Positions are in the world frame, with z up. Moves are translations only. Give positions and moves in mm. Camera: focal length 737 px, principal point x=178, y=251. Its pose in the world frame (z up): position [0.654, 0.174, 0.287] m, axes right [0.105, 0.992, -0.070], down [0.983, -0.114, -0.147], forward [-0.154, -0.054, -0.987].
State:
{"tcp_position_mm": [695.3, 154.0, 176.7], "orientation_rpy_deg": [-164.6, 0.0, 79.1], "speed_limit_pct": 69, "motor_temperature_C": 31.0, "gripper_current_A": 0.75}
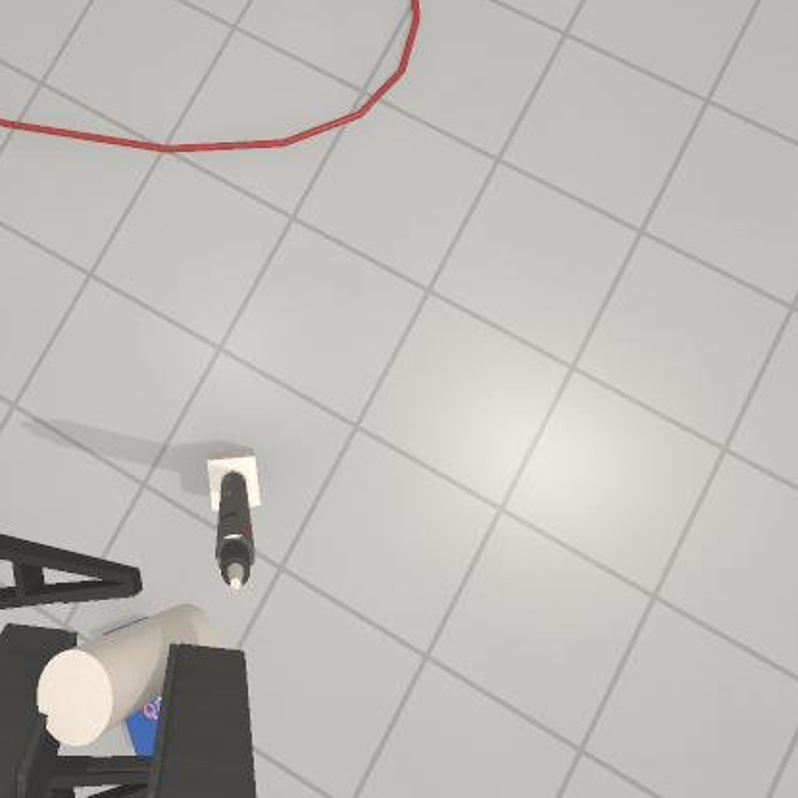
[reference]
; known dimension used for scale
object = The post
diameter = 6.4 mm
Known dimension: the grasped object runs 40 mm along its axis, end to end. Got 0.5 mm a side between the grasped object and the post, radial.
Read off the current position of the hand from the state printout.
[695.3, 154.0, 176.7]
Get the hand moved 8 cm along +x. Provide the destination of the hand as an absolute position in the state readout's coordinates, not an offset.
[775.3, 154.0, 176.7]
